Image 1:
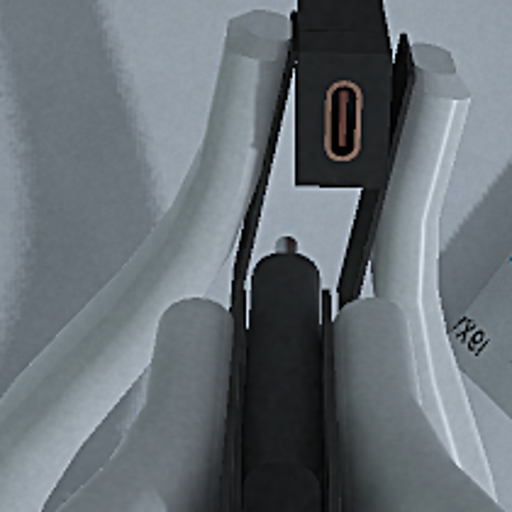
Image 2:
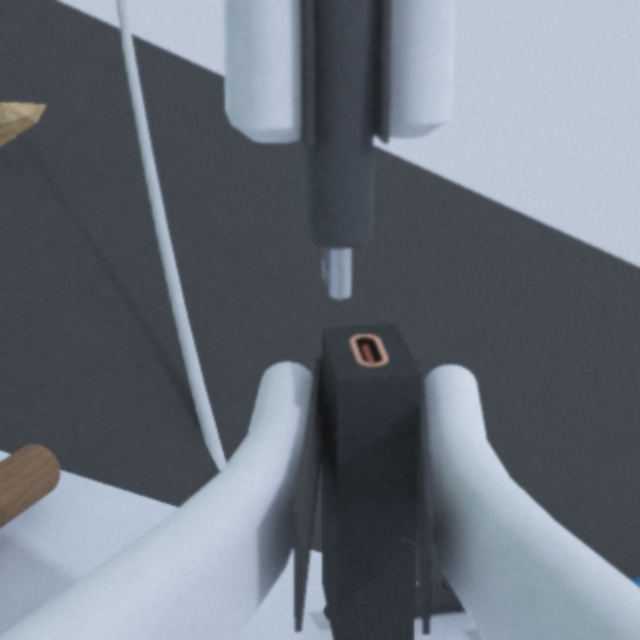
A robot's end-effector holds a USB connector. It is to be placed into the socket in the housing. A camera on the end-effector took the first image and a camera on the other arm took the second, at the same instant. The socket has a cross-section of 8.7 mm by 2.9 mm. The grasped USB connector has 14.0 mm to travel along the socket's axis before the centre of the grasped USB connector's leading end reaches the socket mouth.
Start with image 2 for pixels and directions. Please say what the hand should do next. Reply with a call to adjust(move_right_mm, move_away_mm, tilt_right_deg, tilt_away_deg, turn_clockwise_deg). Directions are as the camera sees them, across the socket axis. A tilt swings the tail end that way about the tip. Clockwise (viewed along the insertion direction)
adjust(4.1, 12.7, 0, 3, 2)
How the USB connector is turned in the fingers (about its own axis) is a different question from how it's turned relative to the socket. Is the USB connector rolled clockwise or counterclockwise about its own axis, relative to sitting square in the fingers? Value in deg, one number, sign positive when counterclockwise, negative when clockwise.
0
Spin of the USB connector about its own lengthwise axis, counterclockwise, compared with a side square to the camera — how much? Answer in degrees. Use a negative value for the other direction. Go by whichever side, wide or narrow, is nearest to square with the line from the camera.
10
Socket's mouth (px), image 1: [343, 121]
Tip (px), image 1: [286, 269]
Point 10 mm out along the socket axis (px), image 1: [345, 154]
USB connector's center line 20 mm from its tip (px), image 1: [284, 372]
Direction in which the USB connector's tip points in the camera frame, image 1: [0.01, -0.35, 0.94]
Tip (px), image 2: [335, 286]
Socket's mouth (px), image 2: [368, 350]
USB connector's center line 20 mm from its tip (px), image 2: [337, 121]
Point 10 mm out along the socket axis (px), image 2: [369, 279]
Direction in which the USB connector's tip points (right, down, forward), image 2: [-0.02, 0.95, 0.32]
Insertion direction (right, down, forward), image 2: [-0.01, 0.96, 0.27]
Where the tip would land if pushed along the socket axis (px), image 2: [335, 394]
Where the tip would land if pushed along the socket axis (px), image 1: [287, 215]
